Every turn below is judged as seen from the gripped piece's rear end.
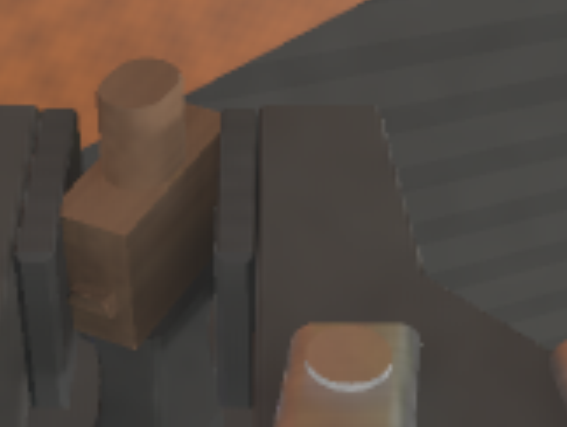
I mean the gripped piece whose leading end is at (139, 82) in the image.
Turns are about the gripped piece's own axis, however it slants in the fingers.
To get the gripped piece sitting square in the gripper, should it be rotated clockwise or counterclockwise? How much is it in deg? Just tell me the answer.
26° clockwise
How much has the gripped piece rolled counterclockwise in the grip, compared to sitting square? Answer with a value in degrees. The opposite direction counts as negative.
26
